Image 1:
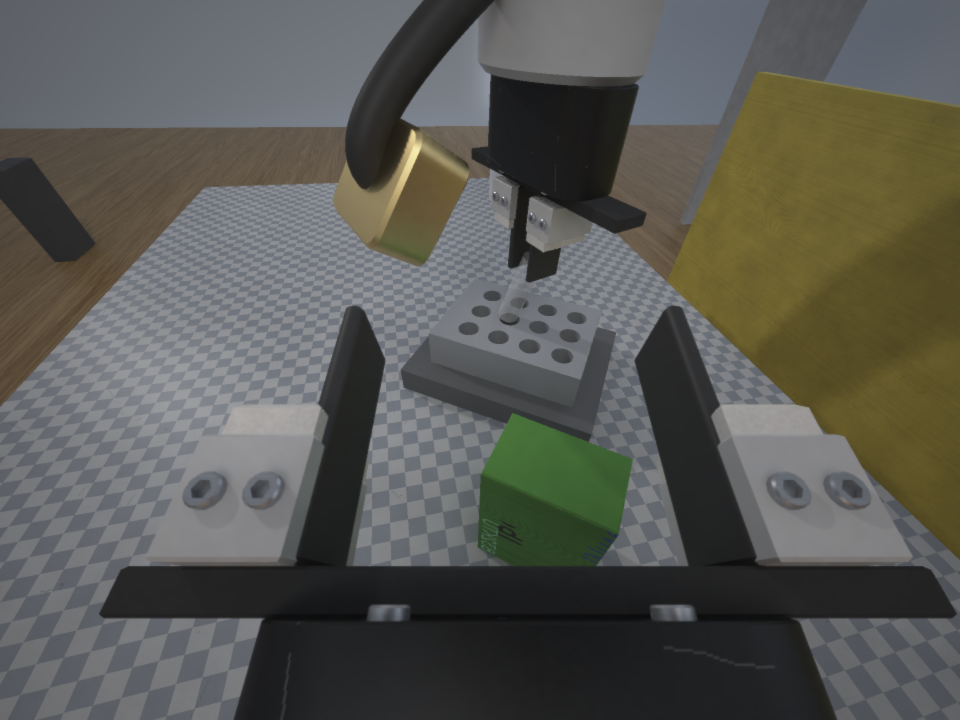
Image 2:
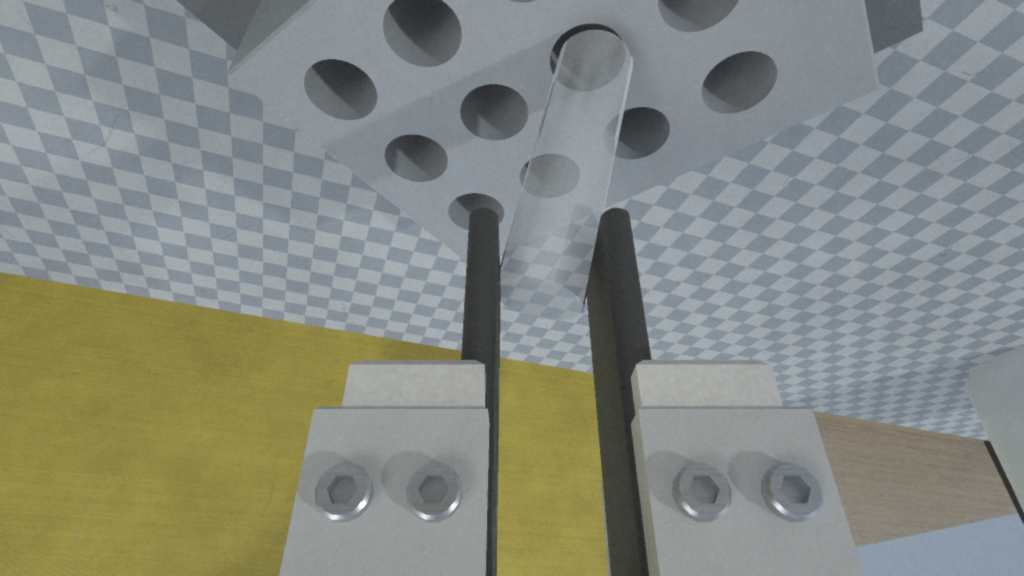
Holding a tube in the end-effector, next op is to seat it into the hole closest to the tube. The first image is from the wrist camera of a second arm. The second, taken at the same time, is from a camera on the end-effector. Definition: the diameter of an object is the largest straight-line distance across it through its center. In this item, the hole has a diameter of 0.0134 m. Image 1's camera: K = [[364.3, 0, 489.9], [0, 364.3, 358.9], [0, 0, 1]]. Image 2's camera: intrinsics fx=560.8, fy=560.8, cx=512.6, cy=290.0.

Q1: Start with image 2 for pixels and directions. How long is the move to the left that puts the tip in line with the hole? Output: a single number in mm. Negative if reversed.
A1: 1.6
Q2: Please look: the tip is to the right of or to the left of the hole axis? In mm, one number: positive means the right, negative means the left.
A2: 1.6
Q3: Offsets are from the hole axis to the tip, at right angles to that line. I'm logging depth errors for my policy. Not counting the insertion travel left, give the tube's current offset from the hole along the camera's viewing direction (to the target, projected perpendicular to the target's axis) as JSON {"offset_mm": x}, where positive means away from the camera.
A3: {"offset_mm": -1.0}
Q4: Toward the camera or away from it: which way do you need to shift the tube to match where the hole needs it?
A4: Away
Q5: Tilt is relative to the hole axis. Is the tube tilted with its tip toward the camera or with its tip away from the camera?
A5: It's tilted 6° with its tip toward the camera.
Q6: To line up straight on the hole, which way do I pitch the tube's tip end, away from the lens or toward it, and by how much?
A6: Away from the lens, 6°
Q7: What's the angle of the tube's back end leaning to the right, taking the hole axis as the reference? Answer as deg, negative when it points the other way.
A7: -15
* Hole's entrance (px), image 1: [509, 319]
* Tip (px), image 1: [507, 316]
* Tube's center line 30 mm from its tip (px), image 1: [523, 282]
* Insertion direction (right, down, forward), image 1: [-0.04, 0.72, 0.69]
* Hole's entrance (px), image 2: [587, 59]
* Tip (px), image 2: [596, 58]
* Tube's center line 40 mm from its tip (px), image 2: [549, 253]
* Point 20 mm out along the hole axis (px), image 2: [596, 134]
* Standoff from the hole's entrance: 1.8 mm
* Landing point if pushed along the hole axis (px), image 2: [595, 52]
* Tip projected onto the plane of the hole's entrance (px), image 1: [506, 318]
